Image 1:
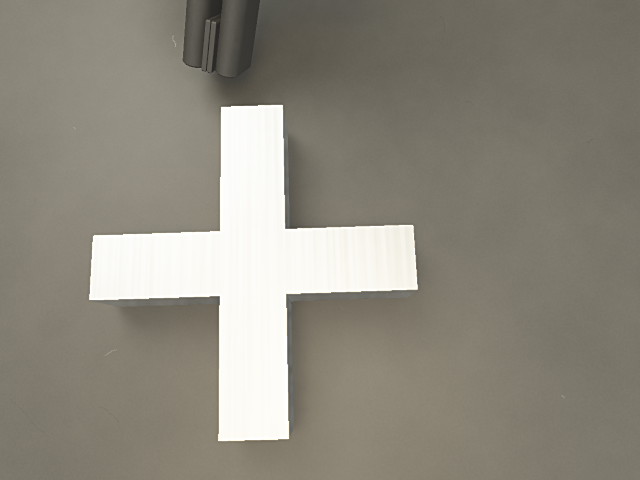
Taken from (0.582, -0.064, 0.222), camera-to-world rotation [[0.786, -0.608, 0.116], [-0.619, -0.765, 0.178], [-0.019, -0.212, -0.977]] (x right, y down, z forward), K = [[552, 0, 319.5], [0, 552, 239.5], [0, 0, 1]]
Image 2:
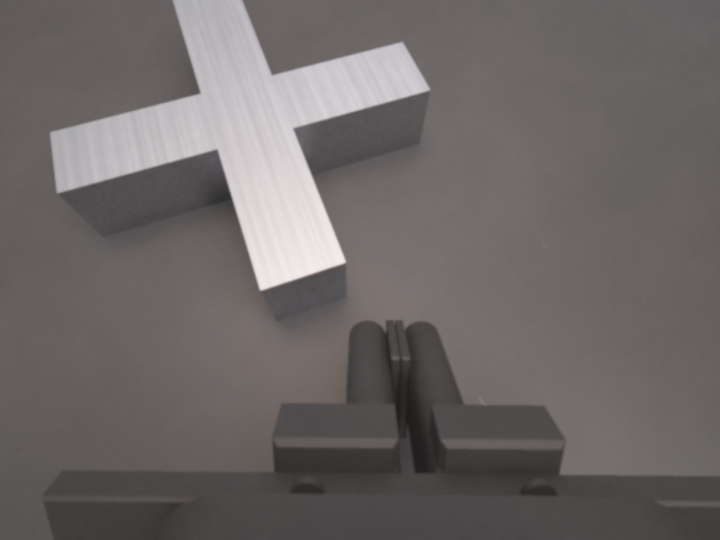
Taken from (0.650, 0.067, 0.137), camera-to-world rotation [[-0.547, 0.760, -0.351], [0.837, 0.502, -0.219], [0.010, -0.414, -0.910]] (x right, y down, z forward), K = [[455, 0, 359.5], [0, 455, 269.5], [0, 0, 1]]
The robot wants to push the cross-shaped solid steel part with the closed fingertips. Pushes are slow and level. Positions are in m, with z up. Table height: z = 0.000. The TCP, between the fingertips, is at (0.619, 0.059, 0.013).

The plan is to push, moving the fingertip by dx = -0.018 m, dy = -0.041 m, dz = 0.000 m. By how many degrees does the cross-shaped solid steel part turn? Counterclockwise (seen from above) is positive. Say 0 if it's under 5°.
0

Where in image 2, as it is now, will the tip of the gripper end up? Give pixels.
(310, 235)
